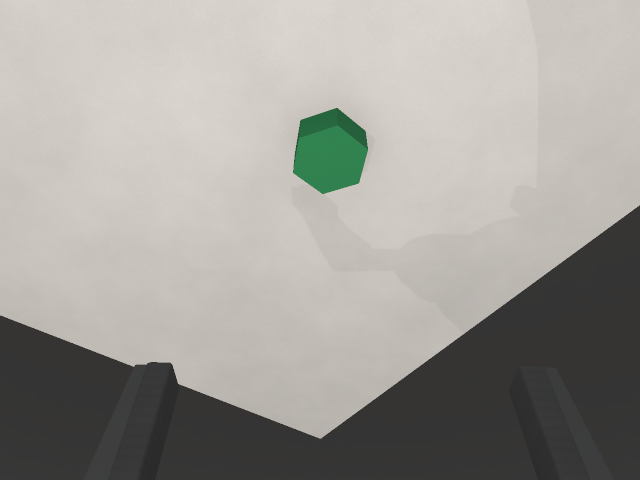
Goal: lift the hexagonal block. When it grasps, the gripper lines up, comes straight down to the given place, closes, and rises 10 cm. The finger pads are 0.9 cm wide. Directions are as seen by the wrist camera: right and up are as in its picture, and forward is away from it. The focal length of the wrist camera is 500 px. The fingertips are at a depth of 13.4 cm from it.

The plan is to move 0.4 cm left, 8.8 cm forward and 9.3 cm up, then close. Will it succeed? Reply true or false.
false
